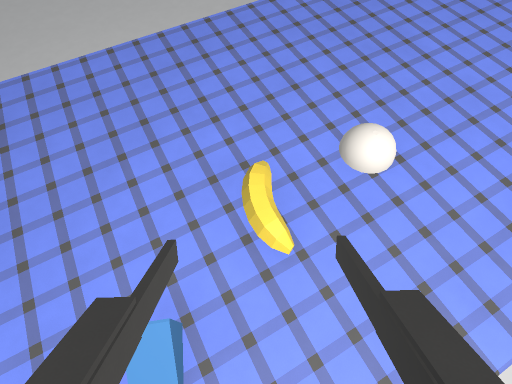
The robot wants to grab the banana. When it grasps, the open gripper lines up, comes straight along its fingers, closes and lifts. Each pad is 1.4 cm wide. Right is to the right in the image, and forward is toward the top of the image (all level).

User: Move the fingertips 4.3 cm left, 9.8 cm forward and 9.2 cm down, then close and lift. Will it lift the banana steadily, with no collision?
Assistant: No.

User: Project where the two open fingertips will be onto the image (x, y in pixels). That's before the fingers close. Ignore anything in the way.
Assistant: [170, 184] and [259, 182]

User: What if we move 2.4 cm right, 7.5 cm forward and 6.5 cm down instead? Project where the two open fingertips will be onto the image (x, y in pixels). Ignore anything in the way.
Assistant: [233, 191] and [334, 188]

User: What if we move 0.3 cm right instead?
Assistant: [183, 250] and [341, 246]

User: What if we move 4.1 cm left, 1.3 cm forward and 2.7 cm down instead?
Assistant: [129, 243] and [263, 240]

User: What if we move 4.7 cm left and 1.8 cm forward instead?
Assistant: [105, 221] and [255, 217]
